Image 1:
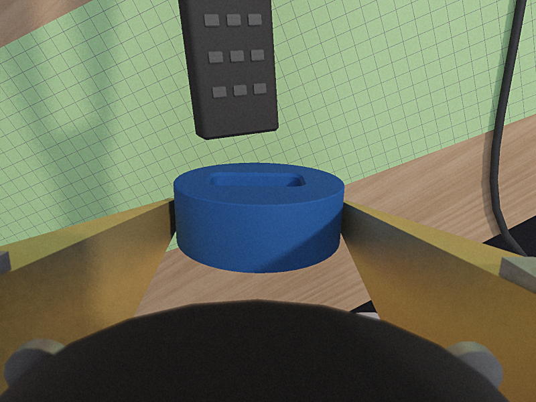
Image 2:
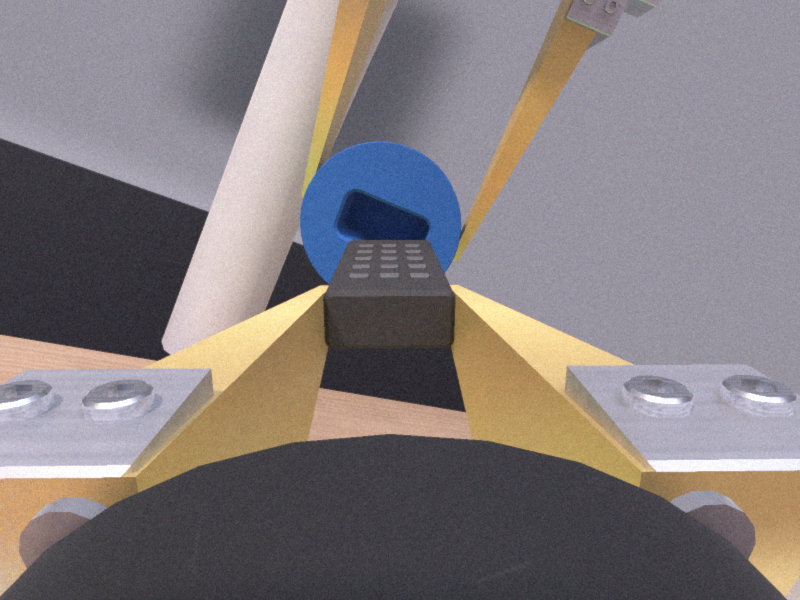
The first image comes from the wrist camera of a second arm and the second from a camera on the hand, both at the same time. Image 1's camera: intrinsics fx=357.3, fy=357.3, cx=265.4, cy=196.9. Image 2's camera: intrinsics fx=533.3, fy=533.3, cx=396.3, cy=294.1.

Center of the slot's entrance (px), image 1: (255, 178)
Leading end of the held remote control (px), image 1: (237, 133)
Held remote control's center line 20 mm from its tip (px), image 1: (232, 82)
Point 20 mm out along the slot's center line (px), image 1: (256, 128)
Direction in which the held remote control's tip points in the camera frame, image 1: [0.07, 0.95, 0.31]
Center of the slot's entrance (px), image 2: (382, 227)
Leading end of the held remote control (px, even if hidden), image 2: (389, 258)
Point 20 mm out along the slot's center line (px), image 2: (377, 234)
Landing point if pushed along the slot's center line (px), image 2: (392, 251)
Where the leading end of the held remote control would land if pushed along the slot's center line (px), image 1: (237, 174)
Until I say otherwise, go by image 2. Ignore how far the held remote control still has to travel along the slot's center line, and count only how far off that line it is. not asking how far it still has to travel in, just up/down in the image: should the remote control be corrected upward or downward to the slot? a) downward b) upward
b
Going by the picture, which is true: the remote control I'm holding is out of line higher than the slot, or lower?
lower
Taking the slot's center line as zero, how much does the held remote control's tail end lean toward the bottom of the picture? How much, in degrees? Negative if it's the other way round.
+1
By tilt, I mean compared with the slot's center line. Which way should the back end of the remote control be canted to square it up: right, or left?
It should be canted left.
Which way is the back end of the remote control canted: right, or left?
It's canted right.
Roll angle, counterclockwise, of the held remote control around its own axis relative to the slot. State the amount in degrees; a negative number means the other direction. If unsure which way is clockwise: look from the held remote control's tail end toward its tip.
+22
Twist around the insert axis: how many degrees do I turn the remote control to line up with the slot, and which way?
22°, clockwise
